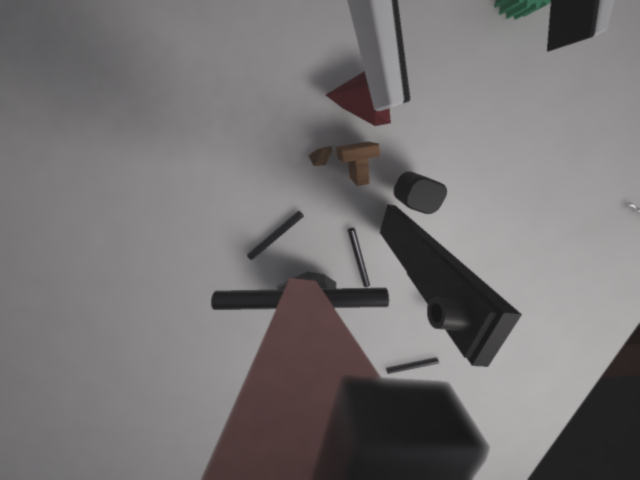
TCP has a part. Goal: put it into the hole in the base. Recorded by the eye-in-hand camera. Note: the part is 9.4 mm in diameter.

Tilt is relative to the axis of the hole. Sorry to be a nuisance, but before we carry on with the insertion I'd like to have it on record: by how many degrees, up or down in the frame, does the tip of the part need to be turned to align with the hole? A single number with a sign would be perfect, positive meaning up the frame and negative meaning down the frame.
-6°
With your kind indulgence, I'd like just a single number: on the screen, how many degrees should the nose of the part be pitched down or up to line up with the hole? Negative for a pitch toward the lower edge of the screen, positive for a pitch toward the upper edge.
-6°
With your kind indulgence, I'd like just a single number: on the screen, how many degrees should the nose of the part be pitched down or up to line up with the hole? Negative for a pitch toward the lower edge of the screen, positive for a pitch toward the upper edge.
-6°
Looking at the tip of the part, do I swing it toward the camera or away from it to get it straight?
Away
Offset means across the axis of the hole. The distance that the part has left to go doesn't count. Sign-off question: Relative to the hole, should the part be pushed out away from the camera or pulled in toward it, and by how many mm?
Out away from the camera, 12.6 mm
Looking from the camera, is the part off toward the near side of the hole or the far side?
Near side
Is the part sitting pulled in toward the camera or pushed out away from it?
Pulled in toward the camera, 12.6 mm.
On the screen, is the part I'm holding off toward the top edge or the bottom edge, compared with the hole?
top
